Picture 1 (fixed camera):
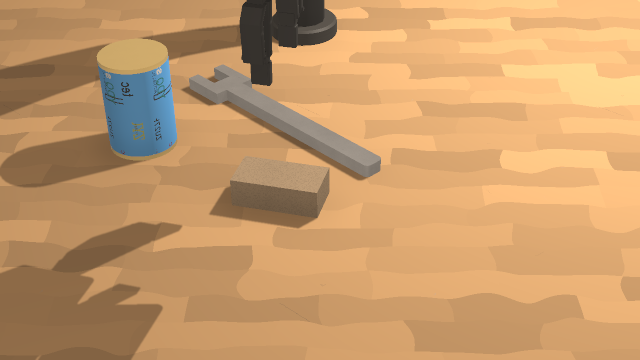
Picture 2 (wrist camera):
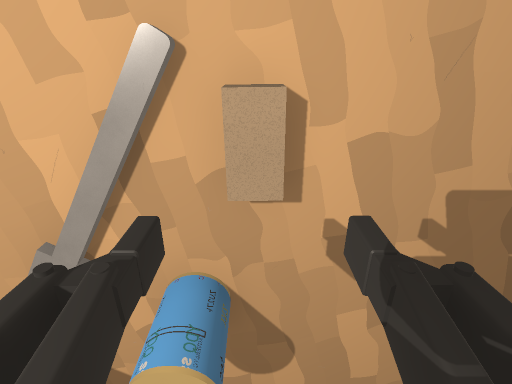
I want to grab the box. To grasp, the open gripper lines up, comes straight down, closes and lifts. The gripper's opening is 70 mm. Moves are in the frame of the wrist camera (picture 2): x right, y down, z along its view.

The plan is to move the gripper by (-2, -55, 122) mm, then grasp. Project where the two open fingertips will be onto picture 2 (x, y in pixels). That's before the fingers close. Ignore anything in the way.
(209, 145) and (295, 145)

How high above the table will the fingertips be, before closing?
19 mm

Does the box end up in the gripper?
Yes

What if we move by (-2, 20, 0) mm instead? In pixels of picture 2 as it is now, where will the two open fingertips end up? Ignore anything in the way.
(158, 287) and (341, 287)

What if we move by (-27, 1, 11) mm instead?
(107, 234) and (273, 233)
